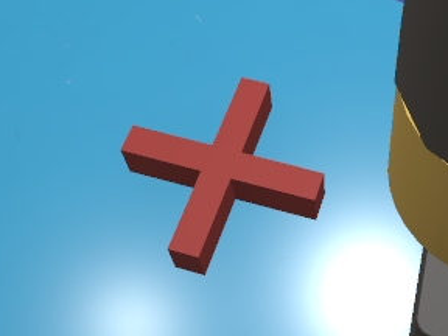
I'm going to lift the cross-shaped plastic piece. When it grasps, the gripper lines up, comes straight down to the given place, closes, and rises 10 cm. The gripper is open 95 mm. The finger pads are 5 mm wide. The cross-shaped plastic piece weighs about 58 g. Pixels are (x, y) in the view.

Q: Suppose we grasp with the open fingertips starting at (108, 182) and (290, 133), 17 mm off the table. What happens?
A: It's held firmly, and lifts cleanly.
